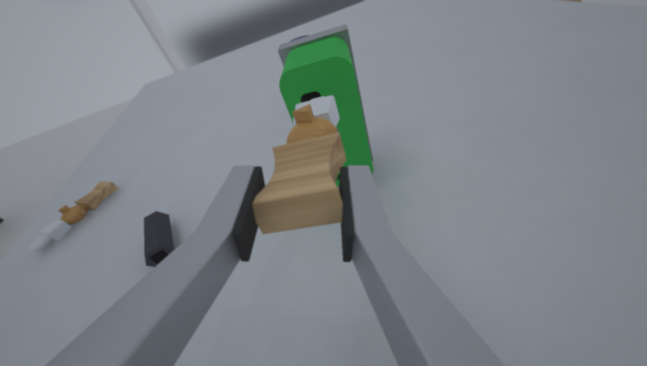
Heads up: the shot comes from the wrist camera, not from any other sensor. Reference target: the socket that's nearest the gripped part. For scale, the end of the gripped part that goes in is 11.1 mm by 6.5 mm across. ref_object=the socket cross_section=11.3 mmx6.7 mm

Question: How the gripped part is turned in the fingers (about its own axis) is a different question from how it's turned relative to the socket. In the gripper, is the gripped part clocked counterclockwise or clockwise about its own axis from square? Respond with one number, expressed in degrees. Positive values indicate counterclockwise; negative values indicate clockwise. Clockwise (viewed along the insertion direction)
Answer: 15
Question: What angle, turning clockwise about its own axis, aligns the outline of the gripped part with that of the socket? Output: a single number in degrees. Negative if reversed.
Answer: 0
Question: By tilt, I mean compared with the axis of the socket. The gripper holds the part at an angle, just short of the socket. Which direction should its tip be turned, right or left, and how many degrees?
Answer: Left, 4 degrees
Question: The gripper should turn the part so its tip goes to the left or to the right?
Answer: So the tip goes to the left.
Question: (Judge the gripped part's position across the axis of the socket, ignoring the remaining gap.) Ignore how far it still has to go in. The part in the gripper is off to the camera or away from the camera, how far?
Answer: To the camera, 1.6 mm.
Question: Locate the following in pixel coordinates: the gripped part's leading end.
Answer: [319, 101]
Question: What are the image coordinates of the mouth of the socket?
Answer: [310, 98]
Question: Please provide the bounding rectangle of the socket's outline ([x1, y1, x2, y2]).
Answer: [300, 91, 321, 105]
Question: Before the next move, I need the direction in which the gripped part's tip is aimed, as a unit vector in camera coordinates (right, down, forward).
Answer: [0.06, -0.59, 0.81]
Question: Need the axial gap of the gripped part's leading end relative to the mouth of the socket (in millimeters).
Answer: 6.9
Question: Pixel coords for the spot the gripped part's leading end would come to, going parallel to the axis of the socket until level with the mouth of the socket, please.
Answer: [319, 96]
